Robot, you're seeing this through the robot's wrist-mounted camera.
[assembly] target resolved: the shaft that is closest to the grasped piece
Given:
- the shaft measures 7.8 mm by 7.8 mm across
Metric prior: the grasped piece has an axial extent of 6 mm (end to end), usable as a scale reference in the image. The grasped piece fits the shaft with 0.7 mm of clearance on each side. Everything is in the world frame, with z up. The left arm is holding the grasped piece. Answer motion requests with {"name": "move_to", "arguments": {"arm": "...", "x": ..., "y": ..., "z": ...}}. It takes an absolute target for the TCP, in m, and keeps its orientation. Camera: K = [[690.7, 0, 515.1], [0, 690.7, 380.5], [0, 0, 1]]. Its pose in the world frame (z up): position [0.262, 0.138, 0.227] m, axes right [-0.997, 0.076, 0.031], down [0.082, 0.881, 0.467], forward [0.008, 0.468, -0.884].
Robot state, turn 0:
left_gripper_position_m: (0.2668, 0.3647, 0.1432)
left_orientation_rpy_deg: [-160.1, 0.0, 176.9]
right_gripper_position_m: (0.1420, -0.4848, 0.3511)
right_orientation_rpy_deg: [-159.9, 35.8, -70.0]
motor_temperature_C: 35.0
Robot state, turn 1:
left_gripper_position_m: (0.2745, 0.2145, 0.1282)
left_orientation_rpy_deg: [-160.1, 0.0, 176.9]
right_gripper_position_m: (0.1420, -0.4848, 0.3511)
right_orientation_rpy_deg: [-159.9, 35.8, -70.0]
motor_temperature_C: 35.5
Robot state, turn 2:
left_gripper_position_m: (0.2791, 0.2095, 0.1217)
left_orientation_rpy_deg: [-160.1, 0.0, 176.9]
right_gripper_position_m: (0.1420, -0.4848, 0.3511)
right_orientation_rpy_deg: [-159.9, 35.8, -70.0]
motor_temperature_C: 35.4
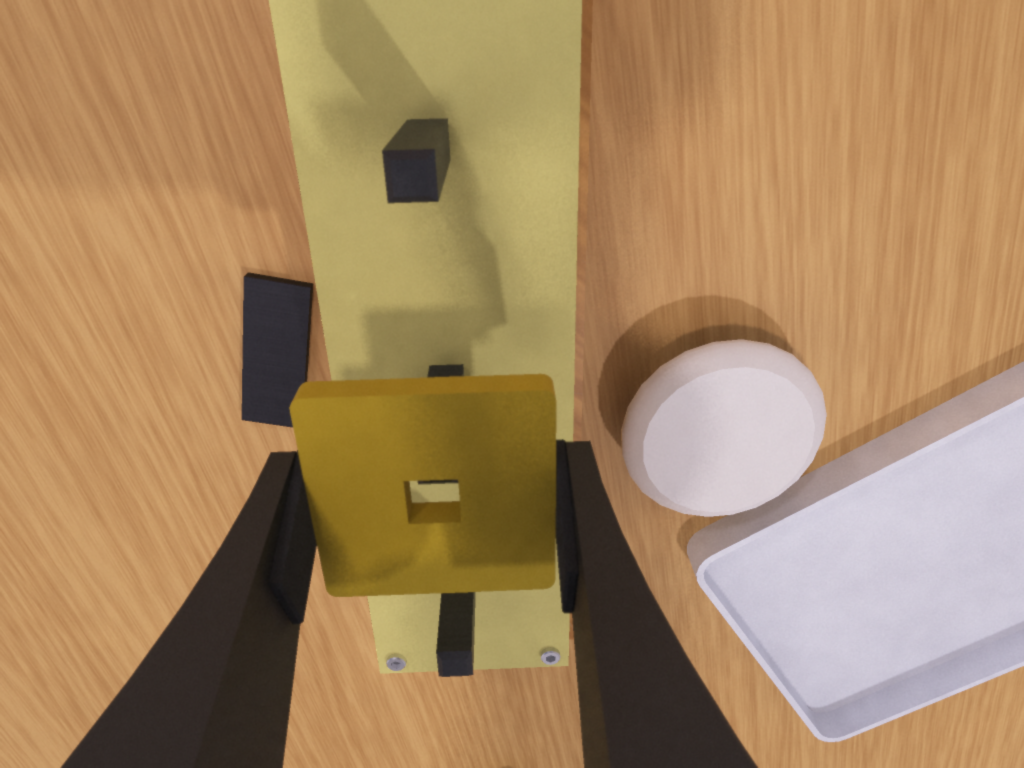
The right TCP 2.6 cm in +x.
{"name": "move_to", "arguments": {"arm": "right", "x": 0.1680, "y": -0.4848, "z": 0.3511}}
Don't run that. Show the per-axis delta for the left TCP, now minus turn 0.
(0.0123, -0.1552, -0.0215)
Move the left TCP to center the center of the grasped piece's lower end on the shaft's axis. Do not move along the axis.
{"name": "move_to", "arguments": {"arm": "left", "x": 0.2790, "y": 0.2092, "z": 0.1217}}
